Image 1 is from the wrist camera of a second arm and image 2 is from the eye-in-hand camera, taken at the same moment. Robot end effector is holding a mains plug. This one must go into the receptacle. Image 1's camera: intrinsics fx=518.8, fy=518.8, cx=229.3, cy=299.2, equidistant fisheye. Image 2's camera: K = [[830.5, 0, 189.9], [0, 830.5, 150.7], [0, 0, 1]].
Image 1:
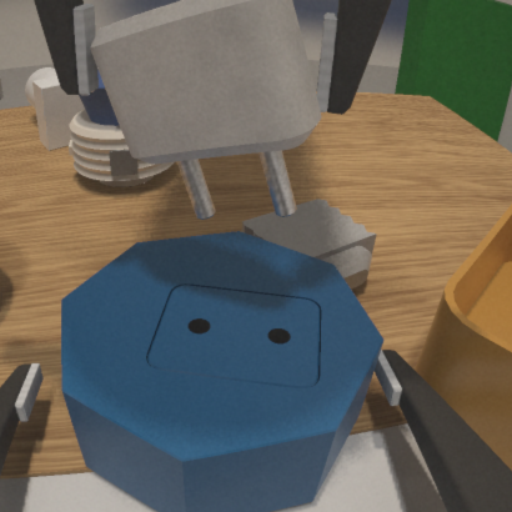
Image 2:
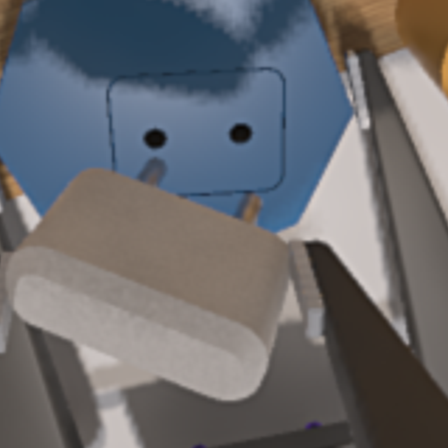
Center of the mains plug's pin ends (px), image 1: (244, 214)
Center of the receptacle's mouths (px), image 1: (239, 331)
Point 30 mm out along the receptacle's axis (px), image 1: (245, 220)
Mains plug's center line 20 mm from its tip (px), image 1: (217, 125)
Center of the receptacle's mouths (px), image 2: (198, 136)
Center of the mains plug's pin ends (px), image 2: (204, 184)
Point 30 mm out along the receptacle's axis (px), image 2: (209, 209)
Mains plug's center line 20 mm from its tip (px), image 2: (174, 241)
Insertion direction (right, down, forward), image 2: [-0.06, -0.48, 0.88]
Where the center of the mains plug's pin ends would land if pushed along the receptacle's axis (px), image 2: (194, 116)
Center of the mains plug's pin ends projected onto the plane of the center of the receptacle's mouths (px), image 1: (238, 317)
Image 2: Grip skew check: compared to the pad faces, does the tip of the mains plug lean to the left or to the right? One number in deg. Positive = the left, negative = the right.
-19
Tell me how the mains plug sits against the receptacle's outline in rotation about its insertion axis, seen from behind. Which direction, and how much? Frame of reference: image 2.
Clockwise, 17 degrees
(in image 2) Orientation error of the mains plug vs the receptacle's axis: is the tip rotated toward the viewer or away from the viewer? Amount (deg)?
4 degrees away
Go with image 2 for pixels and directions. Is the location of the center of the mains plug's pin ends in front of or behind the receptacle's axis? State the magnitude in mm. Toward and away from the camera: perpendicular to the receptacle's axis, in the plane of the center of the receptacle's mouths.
5 mm in front
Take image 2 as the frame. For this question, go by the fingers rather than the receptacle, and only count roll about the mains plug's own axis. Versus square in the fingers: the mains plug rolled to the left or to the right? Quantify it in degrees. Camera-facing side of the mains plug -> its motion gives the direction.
16 degrees right
